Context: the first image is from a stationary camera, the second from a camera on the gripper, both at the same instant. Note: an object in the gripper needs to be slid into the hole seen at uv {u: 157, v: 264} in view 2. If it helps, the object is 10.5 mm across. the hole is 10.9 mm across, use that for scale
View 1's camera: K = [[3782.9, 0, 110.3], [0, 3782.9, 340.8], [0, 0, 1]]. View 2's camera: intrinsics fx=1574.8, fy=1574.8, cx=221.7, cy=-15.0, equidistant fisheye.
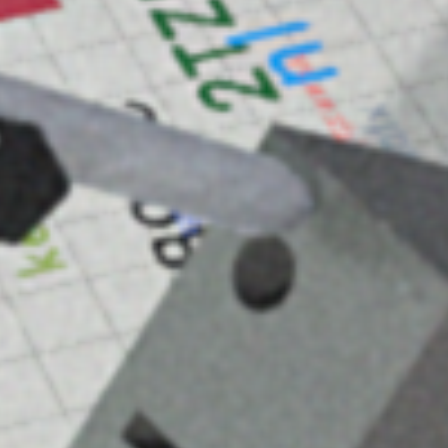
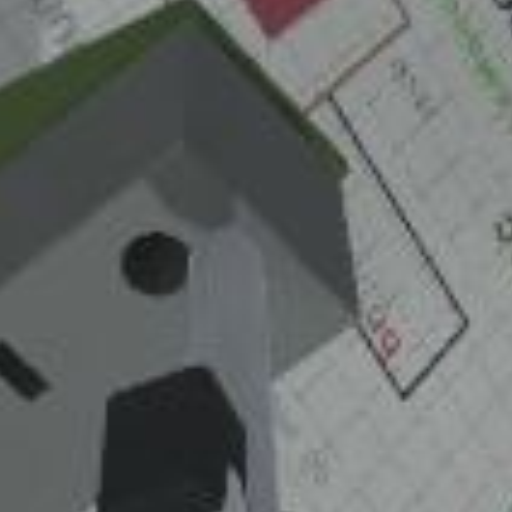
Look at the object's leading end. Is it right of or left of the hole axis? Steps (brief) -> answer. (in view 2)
Tip at (225, 246), hole at (157, 264)
Gap along the axis ≈ 5.5 mm
Pushed straight in, it lands at (224, 228)
Its miss has a component of 66.7 px right
Scale that way ≈ 6.89 px/mm
Offset = 66.7 / 6.89 = 9.7 mm
So: right
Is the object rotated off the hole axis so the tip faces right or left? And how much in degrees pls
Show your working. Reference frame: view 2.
Tip at (225, 246)
30 mm back along its center line: (226, 354)
If it were straight, that would be at (226, 364)
The difference has a component of 0.4 px right
At about 8.05 px/mm, that's 0.4 / 8.05 = 0.0 mm
Its back end leans asin(0.0 / 30) = 0° that way
So: 0°
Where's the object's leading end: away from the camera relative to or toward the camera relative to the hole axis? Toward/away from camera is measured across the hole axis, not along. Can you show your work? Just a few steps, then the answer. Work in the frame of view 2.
View 2: tip at (225, 246), hole at (157, 264)
View 1: tip at (291, 205), hole at (263, 272)
Let g be the gap along the axis, d the offset away from view 2's camera, and s the offset to the right in view 2
s ≈ 9.7 mm
In view 2 it looks -3.2 mm out along the axis: 0.5 g + 0.86 d - 0.04 s = -3.2
In view 1 it looks -1.9 mm out along the axis: 0.62 g - 0.28 d - 0.74 s = -1.9
Solving: g = 5.6 mm, d = -6.5 mm
So: toward
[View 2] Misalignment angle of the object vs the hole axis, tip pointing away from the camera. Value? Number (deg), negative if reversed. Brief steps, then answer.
Tip at (225, 246)
30 mm back along its center line: (226, 354)
If it were straight, that would be at (226, 364)
The difference has a component of 9.8 px toward the camera
At about 6.66 px/mm, that's 9.8 / 6.66 = 1.5 mm
Its back end leans asin(1.5 / 30) = 3° that way, so its tip points away from the camera
So: 3
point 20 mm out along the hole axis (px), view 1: (170, 254)
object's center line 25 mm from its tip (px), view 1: (173, 169)
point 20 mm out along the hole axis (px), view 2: (152, 338)
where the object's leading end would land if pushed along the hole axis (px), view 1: (316, 210)
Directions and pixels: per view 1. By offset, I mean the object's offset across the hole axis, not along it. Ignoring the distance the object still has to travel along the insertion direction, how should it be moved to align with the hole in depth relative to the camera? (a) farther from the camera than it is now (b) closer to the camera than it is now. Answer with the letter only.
a
